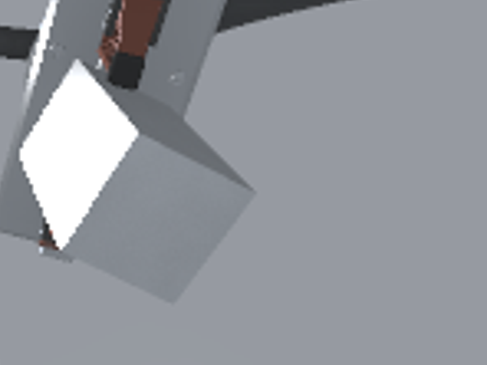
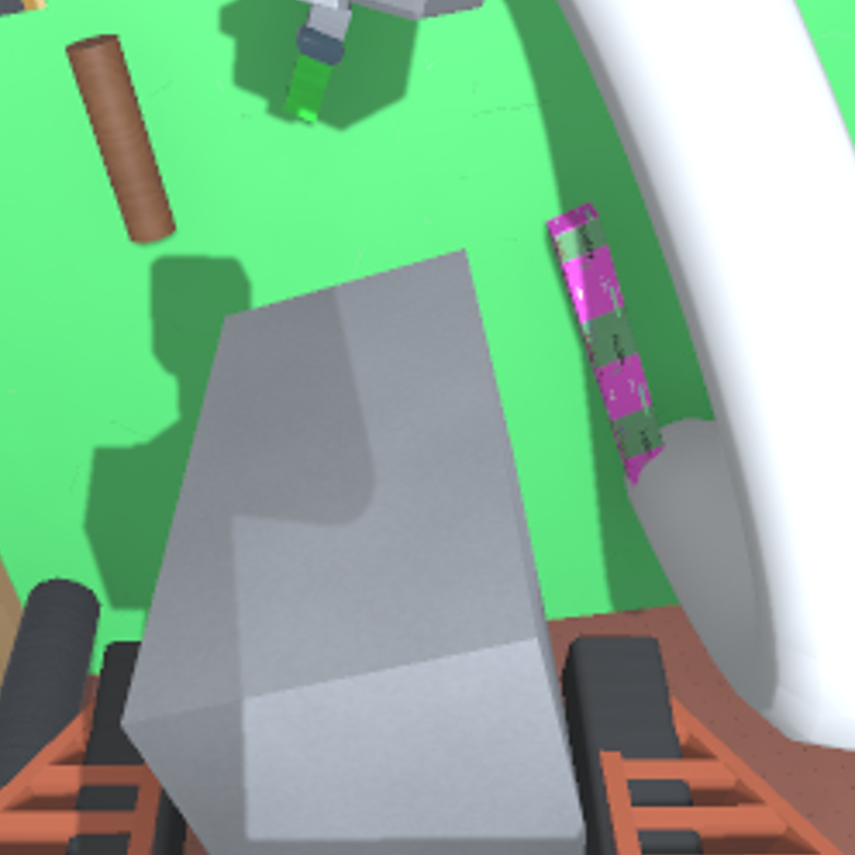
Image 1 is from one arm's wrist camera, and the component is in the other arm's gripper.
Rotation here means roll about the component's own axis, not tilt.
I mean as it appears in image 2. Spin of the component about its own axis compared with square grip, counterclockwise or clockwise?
counterclockwise
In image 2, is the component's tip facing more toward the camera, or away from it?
away
